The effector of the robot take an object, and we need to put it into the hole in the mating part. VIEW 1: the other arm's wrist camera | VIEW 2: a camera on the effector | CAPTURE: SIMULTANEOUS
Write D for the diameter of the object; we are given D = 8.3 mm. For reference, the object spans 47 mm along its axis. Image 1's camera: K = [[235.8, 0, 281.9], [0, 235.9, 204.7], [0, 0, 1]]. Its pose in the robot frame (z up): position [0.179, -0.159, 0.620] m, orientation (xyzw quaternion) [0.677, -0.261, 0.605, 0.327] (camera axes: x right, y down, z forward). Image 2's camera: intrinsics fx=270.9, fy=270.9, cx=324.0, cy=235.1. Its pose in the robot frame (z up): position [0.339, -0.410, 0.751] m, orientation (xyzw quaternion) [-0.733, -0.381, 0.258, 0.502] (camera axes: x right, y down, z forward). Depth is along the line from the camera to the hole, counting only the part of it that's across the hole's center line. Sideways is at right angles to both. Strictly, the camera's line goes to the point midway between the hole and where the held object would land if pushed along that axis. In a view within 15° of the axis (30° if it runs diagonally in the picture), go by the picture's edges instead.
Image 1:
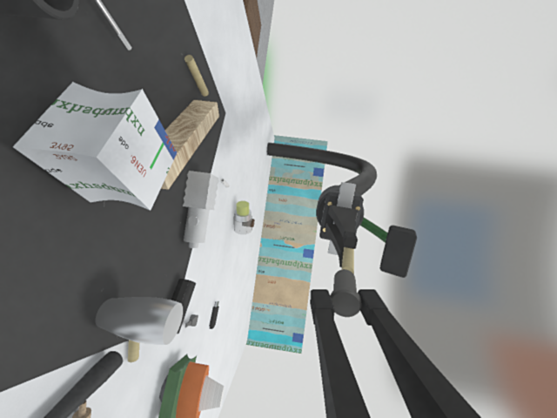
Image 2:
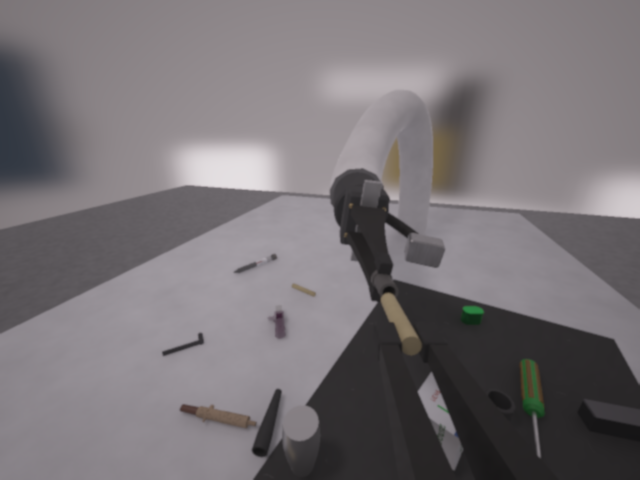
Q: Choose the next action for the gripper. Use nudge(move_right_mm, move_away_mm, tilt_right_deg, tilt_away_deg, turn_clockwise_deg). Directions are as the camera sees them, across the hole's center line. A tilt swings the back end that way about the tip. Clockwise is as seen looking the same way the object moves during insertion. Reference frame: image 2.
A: nudge(2.8, 5.1, 1, 4, 0)
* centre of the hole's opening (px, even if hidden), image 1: [344, 278]
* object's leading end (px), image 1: [347, 272]
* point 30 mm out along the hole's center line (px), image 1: [344, 256]
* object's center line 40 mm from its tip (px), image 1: [348, 251]
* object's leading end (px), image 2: [388, 300]
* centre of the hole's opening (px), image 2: [389, 292]
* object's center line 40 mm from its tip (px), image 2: [406, 336]
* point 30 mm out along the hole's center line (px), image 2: [402, 315]
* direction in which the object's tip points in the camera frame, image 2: [0.03, -0.16, 0.99]
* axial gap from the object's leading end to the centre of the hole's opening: 17.7 mm
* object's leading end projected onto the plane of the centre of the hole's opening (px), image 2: [381, 287]
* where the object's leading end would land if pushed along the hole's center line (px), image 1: [348, 287]

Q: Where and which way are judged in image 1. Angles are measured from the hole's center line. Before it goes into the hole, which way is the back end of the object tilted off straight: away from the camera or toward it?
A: The back end is tilted 3° away from the camera.

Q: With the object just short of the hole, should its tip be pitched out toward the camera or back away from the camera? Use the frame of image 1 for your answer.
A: Back away from the camera

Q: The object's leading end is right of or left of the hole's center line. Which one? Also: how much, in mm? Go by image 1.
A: right, 2.0 mm
